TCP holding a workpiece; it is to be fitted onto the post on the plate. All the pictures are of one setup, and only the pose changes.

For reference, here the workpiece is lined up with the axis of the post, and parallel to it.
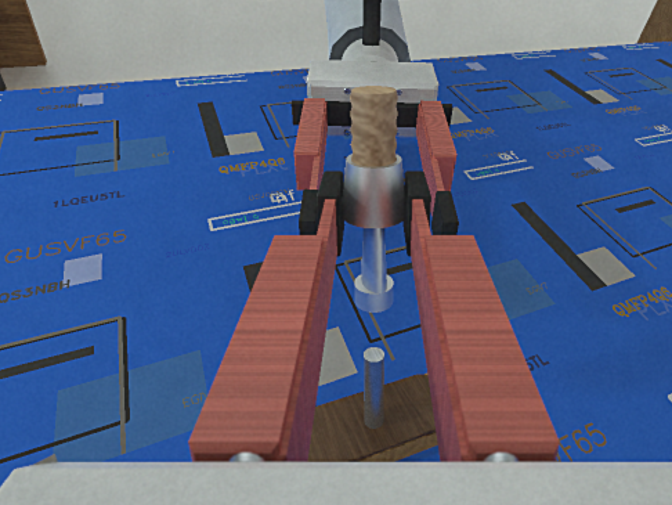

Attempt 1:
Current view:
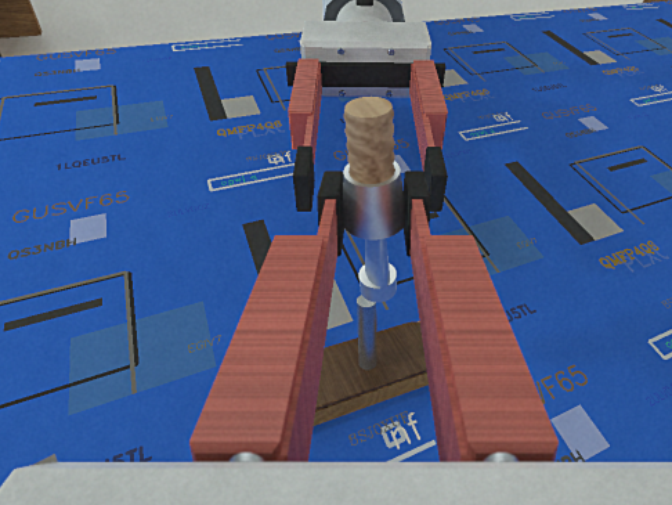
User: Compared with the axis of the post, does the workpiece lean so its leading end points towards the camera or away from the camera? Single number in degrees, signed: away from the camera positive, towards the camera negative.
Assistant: 10

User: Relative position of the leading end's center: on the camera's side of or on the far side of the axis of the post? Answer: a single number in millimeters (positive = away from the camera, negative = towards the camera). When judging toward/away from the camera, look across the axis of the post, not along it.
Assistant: -7.6

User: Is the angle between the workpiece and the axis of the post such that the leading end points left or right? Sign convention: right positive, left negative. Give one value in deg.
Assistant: 2

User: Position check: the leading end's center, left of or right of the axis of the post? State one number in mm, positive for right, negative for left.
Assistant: 5.4
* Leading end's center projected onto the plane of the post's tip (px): [378, 311]
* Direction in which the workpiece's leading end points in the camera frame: [0.04, 0.81, 0.59]
